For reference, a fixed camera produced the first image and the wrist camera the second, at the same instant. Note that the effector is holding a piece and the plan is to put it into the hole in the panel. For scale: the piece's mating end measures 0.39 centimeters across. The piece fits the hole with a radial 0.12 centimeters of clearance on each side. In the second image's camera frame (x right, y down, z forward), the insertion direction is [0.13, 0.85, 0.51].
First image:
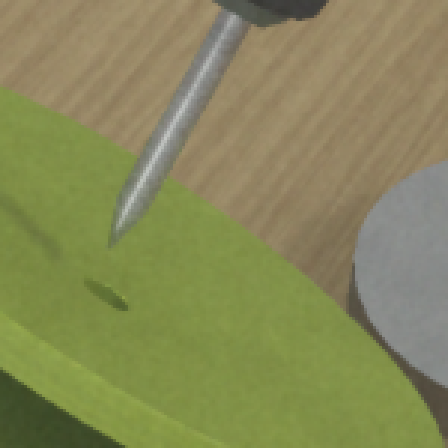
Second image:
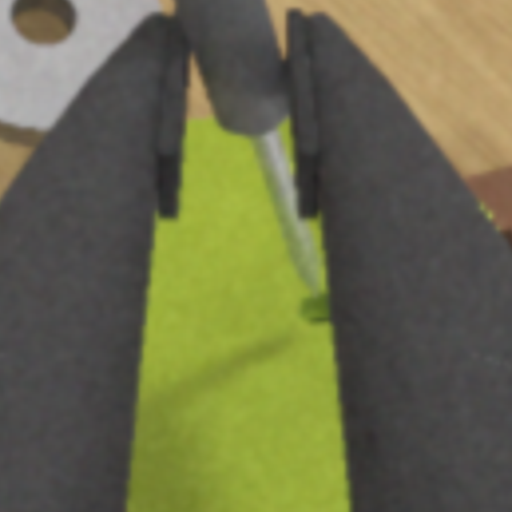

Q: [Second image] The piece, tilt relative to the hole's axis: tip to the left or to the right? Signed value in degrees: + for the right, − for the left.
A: +8

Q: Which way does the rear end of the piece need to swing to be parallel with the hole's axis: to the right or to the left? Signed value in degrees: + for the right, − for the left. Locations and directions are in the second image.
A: +8

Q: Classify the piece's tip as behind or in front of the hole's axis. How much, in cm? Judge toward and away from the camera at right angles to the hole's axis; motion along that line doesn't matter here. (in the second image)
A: in front, 0.3 cm

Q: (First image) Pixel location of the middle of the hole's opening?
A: (106, 293)

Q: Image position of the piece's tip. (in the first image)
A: (107, 249)

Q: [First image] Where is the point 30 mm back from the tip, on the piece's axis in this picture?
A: (236, 17)

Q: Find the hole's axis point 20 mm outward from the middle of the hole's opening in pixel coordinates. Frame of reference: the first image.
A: (199, 150)

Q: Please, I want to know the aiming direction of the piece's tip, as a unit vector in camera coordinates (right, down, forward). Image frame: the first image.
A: [-0.46, 0.87, 0.14]

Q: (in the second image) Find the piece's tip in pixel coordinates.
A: (316, 295)

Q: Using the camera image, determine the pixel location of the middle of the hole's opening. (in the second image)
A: (318, 306)

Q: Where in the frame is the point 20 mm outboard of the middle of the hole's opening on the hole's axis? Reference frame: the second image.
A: (304, 196)

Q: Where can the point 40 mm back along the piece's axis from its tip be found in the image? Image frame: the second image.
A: (238, 57)

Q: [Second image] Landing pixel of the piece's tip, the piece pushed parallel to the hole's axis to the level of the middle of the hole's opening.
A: (320, 321)

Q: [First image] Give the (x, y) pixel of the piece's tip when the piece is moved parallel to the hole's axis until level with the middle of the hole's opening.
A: (85, 283)

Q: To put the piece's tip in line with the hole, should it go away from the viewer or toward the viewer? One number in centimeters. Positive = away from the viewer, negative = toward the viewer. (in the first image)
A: +0.1
